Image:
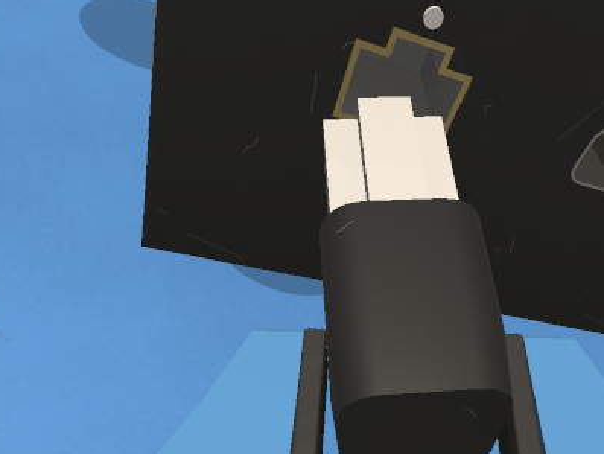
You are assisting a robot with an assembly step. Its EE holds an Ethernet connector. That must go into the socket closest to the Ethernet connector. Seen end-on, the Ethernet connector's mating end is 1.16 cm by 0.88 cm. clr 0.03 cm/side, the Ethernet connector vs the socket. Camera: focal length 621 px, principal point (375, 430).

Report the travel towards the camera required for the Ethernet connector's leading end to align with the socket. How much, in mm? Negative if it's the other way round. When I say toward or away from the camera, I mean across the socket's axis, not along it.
-1.7
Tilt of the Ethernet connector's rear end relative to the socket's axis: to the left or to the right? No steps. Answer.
left
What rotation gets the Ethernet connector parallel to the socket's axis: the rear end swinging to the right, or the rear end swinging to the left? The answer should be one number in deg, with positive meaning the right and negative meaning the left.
1.7
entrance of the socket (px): (401, 97)
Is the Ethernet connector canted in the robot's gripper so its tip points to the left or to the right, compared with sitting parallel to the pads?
left
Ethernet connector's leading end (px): (380, 145)
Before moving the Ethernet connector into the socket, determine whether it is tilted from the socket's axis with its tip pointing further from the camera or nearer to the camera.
nearer
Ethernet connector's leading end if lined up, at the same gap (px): (413, 152)
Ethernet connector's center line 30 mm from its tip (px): (416, 400)
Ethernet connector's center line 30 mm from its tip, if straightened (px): (422, 381)
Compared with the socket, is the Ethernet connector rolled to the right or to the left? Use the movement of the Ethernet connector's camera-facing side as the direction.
left
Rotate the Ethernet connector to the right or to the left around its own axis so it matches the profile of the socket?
right
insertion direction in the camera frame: [-0.10, -0.84, 0.53]
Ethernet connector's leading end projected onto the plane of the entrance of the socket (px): (370, 89)
